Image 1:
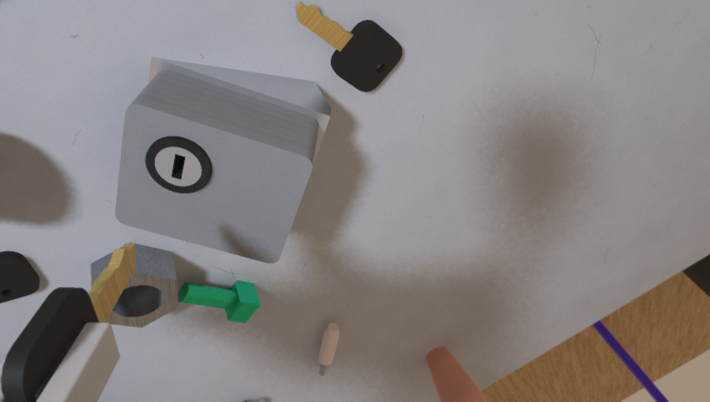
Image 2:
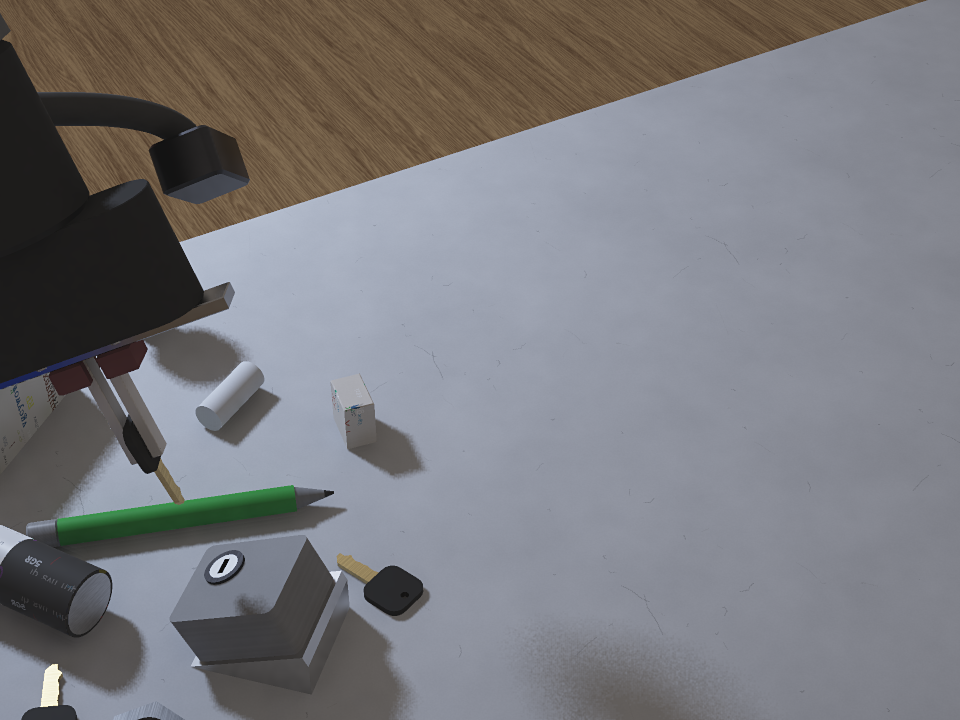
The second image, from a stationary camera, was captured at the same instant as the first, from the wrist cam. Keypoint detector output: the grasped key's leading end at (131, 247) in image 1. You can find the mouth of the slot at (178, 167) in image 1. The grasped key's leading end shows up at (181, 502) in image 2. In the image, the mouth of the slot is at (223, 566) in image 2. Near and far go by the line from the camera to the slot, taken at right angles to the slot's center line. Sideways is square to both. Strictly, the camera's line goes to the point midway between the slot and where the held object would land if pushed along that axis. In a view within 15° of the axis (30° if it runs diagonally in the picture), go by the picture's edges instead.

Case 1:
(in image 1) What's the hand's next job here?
Swing the grasped key's tail end 3° further from the camera, pivoting on its tip. Turn it 19° clockwise, as seen from its tail end. Shift the grasped key 1.5 mm further from the camera. Then guide it straight in.
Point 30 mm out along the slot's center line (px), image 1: (143, 228)
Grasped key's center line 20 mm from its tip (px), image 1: (95, 306)
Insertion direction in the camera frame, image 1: [0.02, -0.58, 0.81]
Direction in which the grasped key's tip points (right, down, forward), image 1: [0.01, -0.55, 0.84]
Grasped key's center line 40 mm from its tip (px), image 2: (137, 432)
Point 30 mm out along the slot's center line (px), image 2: (190, 519)
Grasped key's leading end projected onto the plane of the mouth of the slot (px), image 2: (224, 563)
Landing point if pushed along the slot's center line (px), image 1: (179, 163)
